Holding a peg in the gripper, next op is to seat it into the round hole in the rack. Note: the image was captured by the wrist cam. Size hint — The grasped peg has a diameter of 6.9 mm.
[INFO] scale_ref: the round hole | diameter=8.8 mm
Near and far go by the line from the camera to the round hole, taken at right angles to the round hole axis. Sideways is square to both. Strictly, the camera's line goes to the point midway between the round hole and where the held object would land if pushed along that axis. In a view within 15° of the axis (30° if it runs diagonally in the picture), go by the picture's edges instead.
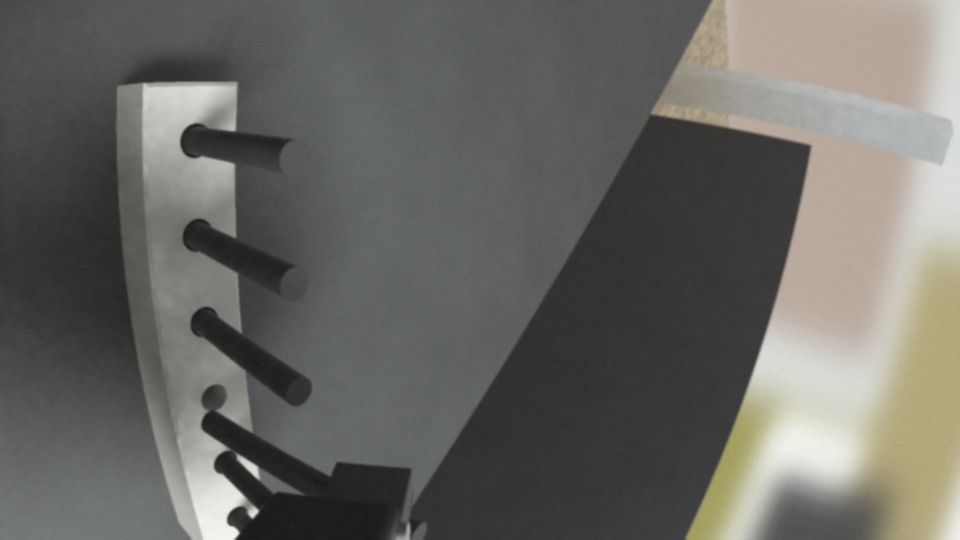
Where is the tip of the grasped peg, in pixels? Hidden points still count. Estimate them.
(210,421)
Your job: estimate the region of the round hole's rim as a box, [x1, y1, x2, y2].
[201, 384, 227, 411]
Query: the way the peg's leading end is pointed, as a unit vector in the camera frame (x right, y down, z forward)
[-0.89, -0.23, 0.38]
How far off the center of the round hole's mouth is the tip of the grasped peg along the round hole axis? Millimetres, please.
9.3 mm
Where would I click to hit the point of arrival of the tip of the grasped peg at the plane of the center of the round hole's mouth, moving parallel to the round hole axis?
(195,406)
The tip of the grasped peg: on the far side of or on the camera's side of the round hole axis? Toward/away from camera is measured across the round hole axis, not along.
Camera's side
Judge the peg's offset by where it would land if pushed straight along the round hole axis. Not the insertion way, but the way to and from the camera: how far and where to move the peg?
2.8 mm farther from the camera
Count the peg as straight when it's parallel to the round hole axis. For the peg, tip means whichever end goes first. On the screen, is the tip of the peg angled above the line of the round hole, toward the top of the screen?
No
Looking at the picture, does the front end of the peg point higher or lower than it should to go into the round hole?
lower
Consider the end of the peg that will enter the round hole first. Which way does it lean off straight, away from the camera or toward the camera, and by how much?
Toward the camera, 6°
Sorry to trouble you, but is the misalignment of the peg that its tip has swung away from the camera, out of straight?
No
